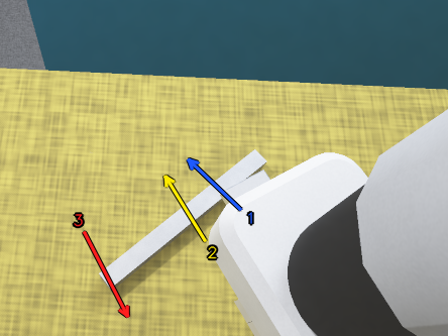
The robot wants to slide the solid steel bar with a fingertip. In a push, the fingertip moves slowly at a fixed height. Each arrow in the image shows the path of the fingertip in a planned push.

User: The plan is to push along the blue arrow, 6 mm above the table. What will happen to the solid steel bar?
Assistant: It slides, and turns counterclockwise by about 35° (seen from above).
